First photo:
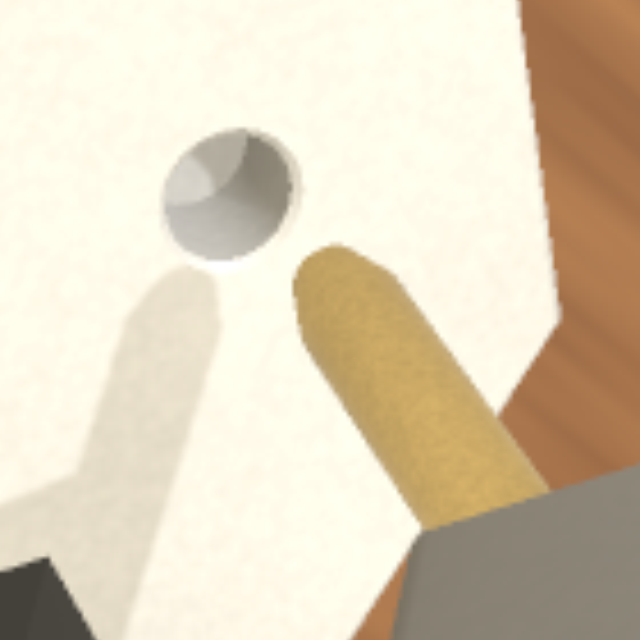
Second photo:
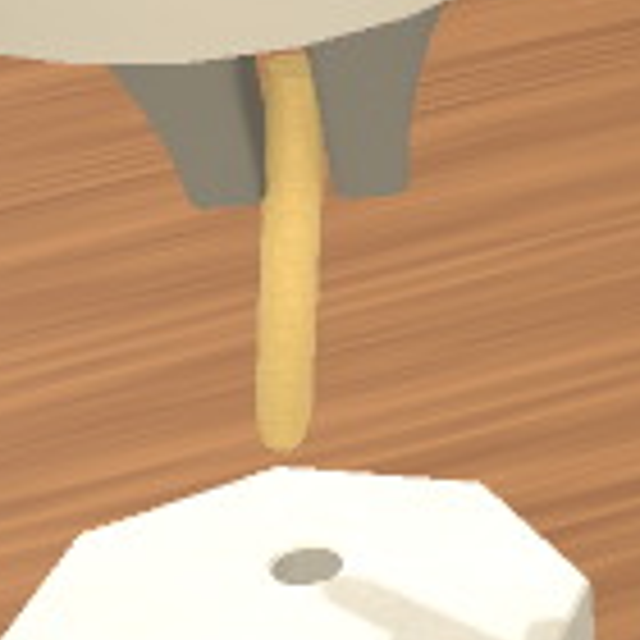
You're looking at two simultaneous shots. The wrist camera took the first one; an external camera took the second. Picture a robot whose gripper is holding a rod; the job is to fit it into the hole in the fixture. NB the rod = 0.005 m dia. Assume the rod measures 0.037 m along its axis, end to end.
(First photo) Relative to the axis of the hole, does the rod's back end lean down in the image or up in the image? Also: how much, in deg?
down, 8 degrees

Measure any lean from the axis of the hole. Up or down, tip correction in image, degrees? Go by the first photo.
Down 8°

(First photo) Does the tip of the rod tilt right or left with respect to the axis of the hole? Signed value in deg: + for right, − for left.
-2

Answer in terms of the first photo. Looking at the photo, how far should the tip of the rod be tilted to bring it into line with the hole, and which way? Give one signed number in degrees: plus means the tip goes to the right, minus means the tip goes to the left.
2°

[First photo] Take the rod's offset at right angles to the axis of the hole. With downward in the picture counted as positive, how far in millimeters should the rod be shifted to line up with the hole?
+1.3 mm

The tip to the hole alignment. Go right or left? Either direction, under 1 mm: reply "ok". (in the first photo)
ok

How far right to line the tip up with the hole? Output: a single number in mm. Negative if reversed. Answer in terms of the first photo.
-0.6
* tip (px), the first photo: [327, 278]
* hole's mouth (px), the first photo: [231, 201]
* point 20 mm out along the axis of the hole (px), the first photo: [374, 381]
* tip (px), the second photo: [282, 440]
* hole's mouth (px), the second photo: [307, 562]
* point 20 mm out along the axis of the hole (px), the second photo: [282, 372]
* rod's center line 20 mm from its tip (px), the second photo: [290, 244]
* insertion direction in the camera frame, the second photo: [0.05, 0.90, 0.44]
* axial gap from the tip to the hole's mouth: 12.4 mm
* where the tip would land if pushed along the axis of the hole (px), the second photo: [297, 557]
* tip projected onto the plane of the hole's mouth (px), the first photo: [242, 174]

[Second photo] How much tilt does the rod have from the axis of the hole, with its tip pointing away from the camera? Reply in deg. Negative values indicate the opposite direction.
+3

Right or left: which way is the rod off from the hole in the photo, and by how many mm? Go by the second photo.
Left, 0.8 mm

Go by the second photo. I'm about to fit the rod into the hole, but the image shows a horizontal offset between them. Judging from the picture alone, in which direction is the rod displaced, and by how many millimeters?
Left, 0.8 mm.
